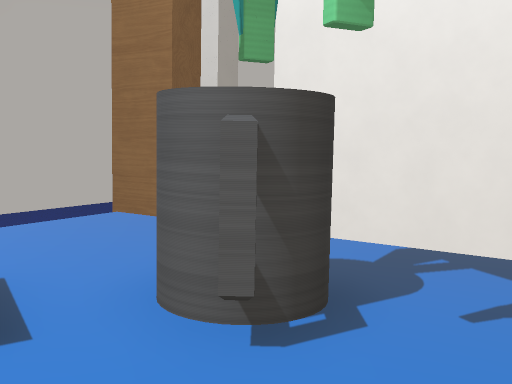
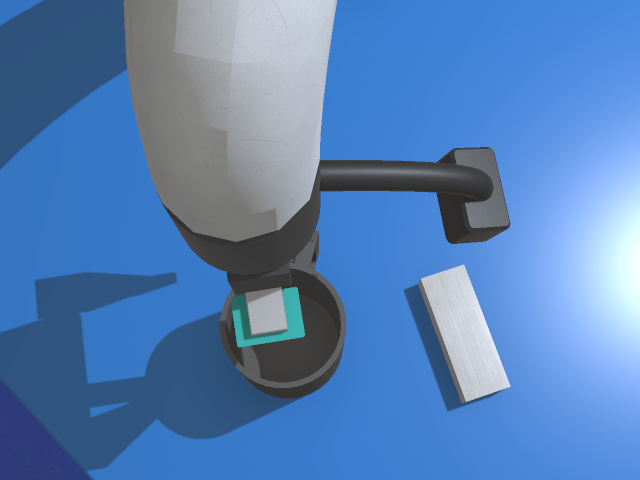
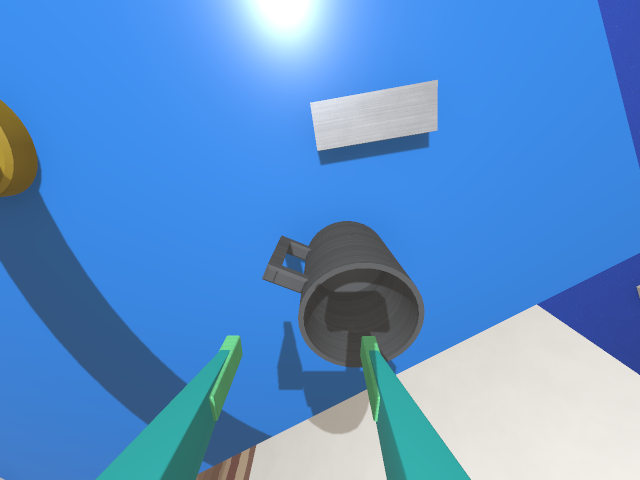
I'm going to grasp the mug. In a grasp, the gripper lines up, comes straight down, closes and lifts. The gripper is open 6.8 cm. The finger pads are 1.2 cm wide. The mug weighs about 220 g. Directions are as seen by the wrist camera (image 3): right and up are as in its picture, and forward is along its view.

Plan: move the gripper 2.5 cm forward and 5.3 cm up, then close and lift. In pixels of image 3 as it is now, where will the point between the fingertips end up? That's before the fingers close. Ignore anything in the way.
(303, 250)

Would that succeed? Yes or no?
No

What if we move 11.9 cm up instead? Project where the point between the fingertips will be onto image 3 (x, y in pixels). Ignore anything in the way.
(301, 137)

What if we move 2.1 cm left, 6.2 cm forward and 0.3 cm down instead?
(282, 316)

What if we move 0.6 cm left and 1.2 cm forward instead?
(293, 337)

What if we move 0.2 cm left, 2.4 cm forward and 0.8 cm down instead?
(300, 341)
